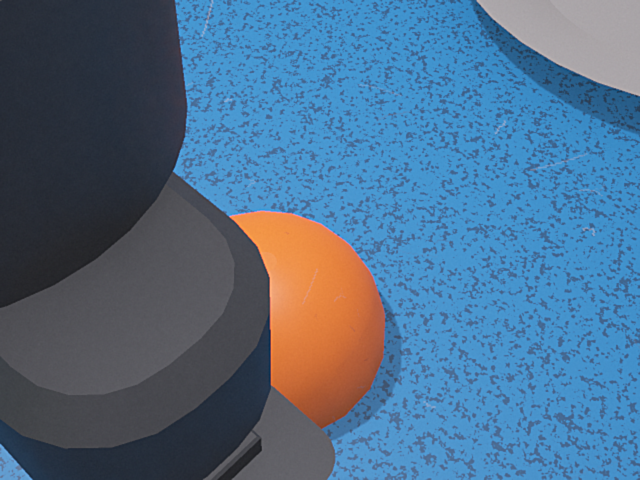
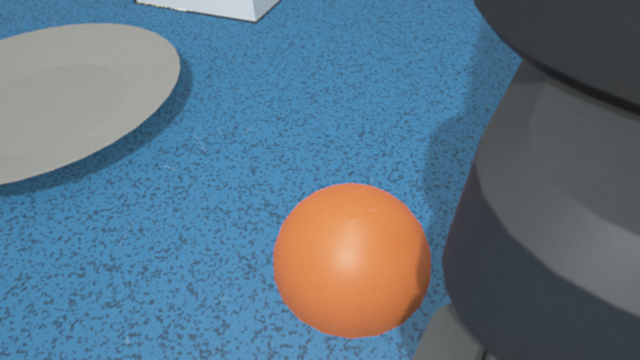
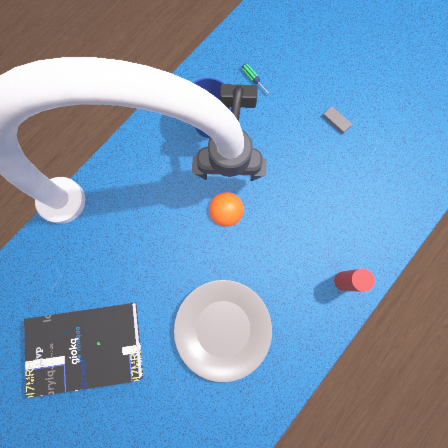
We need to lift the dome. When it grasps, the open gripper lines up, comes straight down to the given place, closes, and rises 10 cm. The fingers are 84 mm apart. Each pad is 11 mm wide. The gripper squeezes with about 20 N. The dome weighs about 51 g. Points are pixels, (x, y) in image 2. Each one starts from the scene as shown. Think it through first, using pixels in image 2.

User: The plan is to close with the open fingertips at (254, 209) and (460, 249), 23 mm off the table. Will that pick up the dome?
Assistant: Way in: clear.
The fingers overlap it by 11 mm from their tips.
They meet a corner or a slope.
That's too steep for friction to hold.
Answer: No

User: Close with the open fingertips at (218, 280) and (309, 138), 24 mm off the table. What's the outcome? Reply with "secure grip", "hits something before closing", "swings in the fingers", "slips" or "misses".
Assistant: Way in: clear.
Between the pads: nothing. They close 8 mm to the side of it.
Answer: misses
